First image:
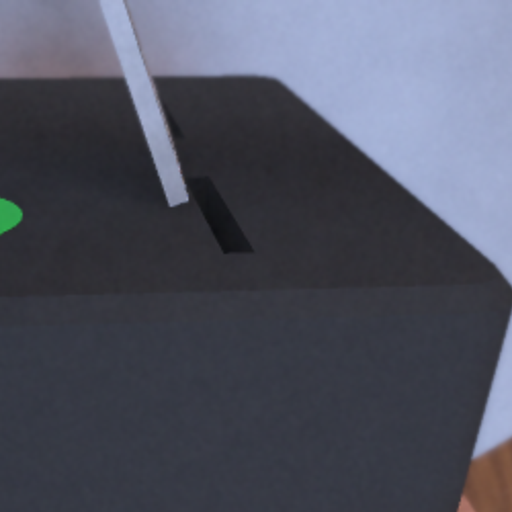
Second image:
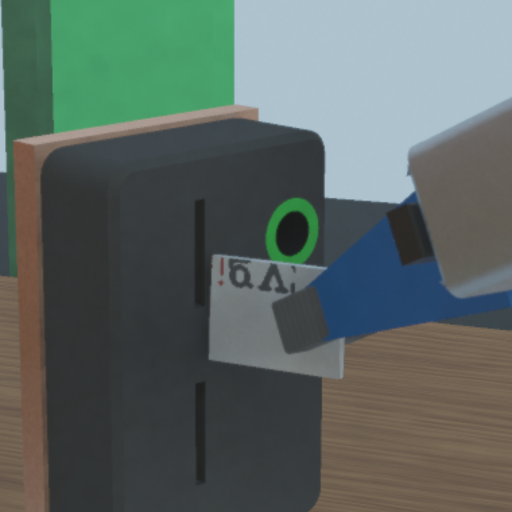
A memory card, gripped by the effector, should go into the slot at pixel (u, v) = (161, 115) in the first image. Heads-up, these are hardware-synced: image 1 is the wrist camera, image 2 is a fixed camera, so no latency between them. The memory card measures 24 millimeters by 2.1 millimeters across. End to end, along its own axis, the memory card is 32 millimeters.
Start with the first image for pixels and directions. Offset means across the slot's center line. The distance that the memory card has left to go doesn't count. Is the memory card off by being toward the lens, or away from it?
Toward the lens, 30.0 mm.
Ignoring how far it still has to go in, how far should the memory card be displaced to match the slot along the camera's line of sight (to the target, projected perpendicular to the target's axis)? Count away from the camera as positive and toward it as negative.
+30.0 mm
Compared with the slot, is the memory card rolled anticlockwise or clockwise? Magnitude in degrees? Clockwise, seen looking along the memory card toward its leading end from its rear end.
clockwise, 4 deg
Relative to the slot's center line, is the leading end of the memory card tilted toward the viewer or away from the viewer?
away
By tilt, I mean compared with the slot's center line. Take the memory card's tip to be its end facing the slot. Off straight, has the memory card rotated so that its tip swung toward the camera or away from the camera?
Away from the camera
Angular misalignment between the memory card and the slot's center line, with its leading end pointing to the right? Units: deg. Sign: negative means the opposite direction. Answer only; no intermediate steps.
21
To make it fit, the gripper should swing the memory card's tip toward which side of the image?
Left
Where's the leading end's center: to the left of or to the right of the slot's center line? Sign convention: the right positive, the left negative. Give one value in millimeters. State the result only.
1.6
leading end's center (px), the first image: (171, 170)
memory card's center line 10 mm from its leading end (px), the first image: (142, 84)
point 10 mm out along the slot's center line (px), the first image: (164, 38)
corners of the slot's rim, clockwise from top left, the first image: (140, 96), (160, 96), (185, 137), (162, 138)
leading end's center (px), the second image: (211, 307)
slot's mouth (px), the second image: (200, 433)
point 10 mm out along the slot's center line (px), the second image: (230, 445)
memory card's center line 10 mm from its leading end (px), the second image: (251, 312)
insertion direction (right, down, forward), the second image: [-0.60, -0.20, 0.78]
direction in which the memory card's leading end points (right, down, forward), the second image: [-0.85, -0.12, 0.51]
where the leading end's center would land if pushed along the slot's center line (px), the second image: (209, 306)
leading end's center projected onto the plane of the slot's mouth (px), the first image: (170, 176)
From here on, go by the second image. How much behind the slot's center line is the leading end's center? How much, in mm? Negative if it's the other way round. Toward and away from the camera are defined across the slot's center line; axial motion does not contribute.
-10.3
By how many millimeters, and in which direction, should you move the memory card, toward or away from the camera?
10.3 mm away from the camera
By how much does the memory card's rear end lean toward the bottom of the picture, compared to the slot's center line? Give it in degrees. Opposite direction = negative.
-9
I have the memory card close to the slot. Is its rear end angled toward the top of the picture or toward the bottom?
Top
